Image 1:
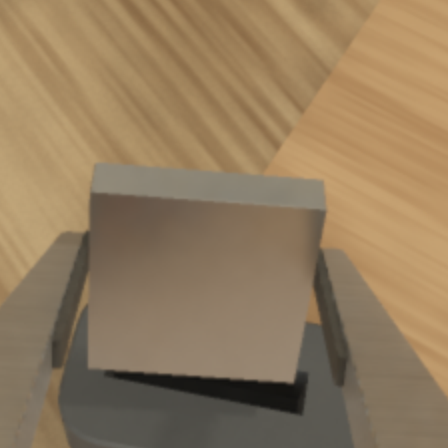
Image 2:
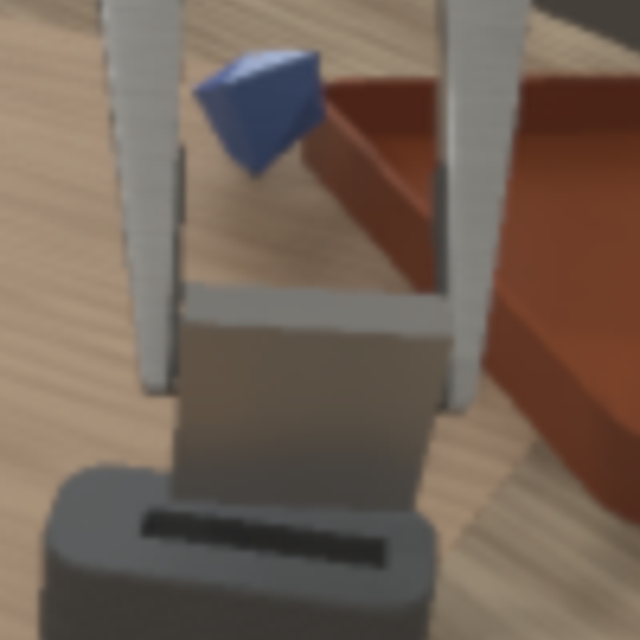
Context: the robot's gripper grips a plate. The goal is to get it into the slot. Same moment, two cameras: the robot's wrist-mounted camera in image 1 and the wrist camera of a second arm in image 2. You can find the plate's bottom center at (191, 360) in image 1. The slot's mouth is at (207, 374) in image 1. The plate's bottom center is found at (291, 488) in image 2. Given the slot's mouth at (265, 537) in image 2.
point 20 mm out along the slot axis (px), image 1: (213, 328)
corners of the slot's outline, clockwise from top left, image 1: (114, 334), (309, 372), (302, 415), (103, 376)
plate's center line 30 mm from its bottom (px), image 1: (206, 215)
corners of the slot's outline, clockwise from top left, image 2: (146, 507), (389, 539), (386, 569), (138, 536)
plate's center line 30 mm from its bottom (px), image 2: (314, 338)
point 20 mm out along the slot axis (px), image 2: (279, 406)
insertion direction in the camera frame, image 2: [-0.03, 0.82, 0.58]
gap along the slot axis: 7.6 mm
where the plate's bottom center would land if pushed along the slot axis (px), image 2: (285, 536)
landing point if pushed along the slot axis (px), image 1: (190, 376)

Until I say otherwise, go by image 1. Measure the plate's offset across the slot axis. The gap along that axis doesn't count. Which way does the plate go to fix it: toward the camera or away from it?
Away from the camera, 0.7 mm.

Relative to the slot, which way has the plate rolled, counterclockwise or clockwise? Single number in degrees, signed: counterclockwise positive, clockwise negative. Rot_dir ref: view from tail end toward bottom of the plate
8

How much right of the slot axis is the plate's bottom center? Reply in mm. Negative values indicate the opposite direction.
-2.7

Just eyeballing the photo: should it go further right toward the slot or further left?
It should go further right.

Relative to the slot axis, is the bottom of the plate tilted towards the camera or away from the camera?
towards

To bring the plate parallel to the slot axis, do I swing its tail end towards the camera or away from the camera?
towards
